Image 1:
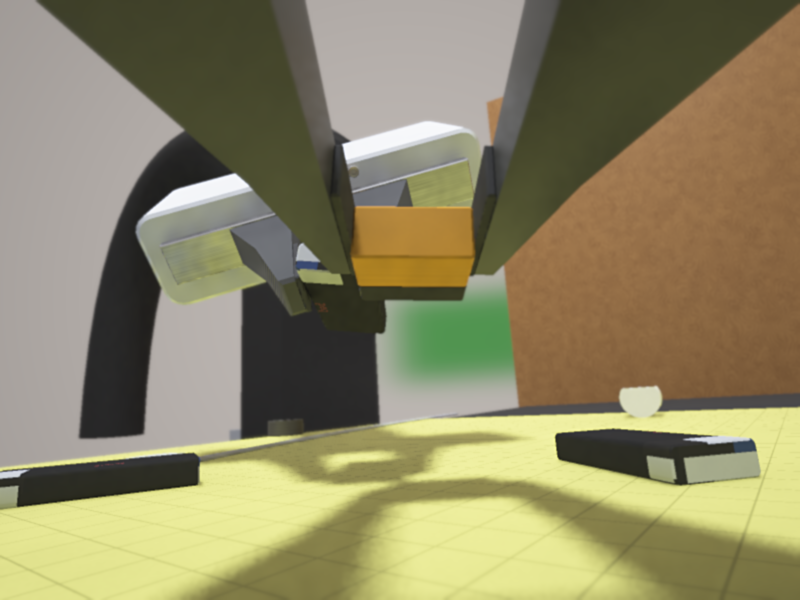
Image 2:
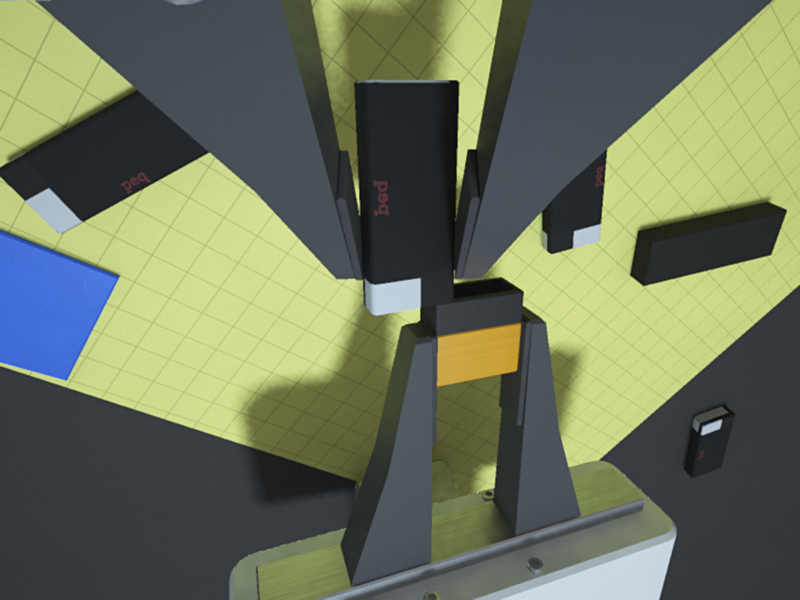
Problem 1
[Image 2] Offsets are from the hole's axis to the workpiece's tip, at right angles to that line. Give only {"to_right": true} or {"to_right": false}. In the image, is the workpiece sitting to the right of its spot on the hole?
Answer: {"to_right": false}
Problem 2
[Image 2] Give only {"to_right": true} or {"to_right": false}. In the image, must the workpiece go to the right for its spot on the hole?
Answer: {"to_right": true}
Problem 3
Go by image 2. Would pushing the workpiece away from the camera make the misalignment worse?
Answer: No
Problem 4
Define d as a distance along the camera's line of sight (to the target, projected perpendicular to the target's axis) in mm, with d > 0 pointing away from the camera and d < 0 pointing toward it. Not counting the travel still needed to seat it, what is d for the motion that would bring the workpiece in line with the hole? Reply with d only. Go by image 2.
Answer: 13.2
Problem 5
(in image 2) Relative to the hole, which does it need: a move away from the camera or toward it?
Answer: away
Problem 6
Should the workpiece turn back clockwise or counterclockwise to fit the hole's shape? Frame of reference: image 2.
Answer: clockwise
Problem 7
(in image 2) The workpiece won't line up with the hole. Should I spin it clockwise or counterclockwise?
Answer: Spin it 4° clockwise.
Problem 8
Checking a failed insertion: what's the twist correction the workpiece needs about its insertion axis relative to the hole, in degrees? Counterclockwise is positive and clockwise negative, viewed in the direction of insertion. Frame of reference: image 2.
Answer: -4°
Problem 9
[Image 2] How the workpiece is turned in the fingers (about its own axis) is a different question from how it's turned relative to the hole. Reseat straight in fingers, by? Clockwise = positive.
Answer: +23°
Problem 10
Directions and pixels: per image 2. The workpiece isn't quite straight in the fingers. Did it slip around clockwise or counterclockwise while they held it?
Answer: It slipped around counterclockwise, 23 degrees.
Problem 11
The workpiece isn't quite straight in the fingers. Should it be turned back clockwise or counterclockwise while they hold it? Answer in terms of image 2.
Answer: It should be turned back clockwise, 23 degrees.
